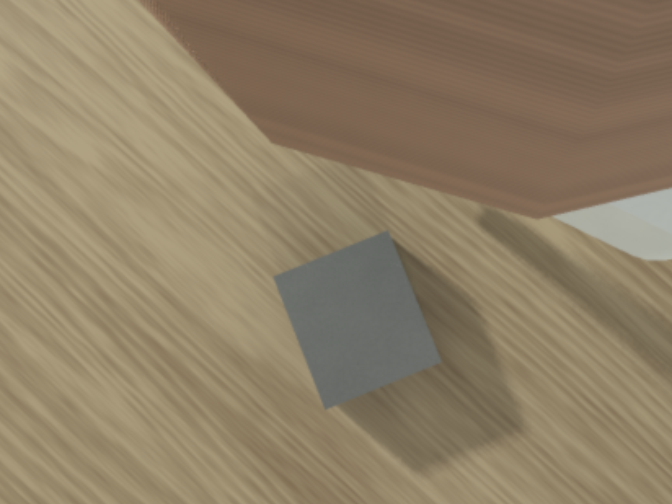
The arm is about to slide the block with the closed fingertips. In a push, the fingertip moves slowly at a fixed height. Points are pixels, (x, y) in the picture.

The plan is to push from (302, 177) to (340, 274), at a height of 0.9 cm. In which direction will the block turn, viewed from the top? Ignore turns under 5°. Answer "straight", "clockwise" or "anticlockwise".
straight
